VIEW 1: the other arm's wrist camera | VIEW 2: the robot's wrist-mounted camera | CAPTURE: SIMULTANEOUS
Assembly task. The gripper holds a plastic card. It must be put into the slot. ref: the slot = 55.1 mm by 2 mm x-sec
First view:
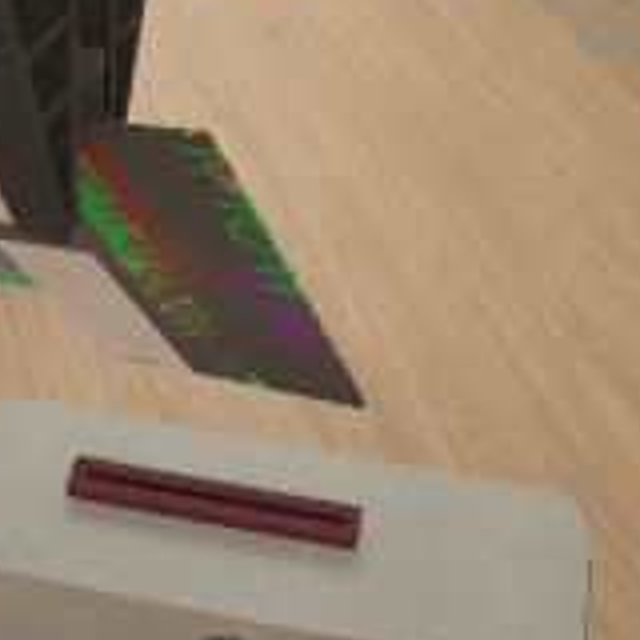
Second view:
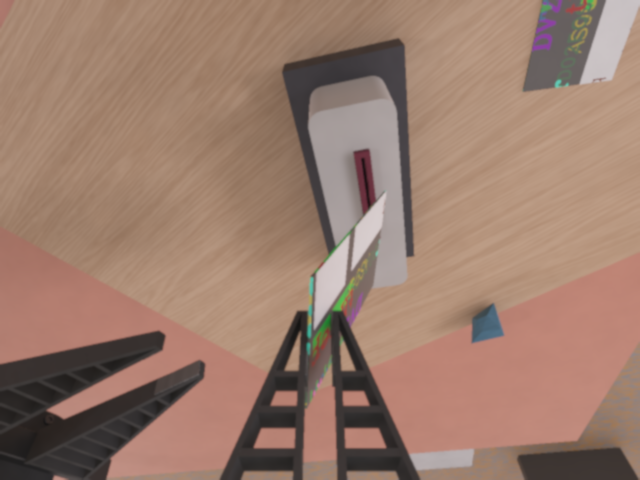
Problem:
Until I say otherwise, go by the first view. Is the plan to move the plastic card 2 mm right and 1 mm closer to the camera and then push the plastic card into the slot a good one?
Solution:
Not yet. That move goes the wrong way. Tilt the plastic card's rear end 20° right and 19° farther from the camera, pivoting on its leading end. Turn it 12° counterclockwise, as seen from its rear end. Shift the plastic card 2 mm left and 1 mm closer to the camera. Then push it straight in.
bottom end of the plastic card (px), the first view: (232, 379)
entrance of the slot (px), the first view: (214, 496)
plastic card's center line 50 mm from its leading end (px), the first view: (128, 249)
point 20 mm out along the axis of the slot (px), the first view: (219, 436)
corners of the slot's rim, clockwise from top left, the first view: (89, 469), (343, 516), (342, 523), (87, 476)
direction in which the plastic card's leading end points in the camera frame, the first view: [0.41, 0.38, 0.83]
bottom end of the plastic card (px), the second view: (378, 240)
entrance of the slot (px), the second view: (368, 200)
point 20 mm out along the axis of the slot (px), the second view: (372, 220)
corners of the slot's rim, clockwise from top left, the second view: (360, 159), (364, 159), (374, 235), (371, 235)
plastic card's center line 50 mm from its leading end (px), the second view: (346, 290)
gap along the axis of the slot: 35 mm
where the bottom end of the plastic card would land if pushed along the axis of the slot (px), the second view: (371, 202)
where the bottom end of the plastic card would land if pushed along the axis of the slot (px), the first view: (222, 492)
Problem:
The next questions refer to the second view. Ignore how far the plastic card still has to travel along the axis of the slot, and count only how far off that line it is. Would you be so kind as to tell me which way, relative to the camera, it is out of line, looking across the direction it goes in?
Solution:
Away from the camera
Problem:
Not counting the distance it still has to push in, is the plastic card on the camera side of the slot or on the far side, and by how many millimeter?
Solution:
On the far side, 2 mm.
